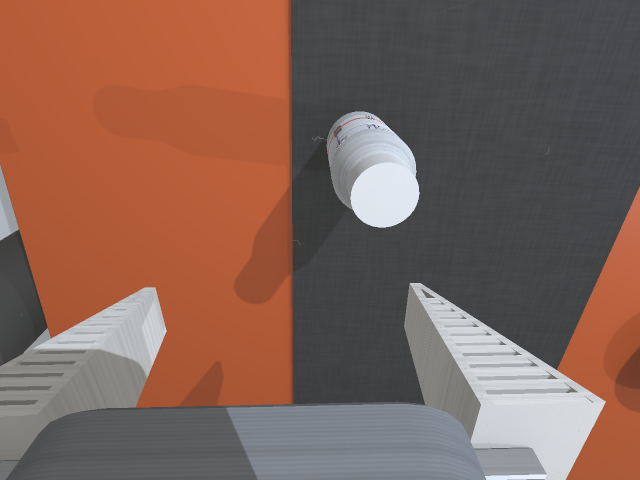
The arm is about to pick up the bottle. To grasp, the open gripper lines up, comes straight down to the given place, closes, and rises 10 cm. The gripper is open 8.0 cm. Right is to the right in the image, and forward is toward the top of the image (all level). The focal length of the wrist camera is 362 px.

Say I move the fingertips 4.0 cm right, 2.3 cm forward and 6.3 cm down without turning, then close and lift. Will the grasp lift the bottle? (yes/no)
yes

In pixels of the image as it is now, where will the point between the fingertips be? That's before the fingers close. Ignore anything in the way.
(379, 179)

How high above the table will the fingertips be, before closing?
7.7 cm

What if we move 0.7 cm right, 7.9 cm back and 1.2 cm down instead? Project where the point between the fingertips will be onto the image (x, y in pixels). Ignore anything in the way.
(308, 429)

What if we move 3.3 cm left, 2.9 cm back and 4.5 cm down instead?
(224, 299)

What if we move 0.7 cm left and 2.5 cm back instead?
(268, 363)

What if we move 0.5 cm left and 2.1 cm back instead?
(274, 355)

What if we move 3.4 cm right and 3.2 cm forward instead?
(399, 218)

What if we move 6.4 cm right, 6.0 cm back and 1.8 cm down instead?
(435, 387)

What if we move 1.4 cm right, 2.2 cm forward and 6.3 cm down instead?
(323, 182)

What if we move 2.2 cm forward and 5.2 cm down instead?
(290, 189)
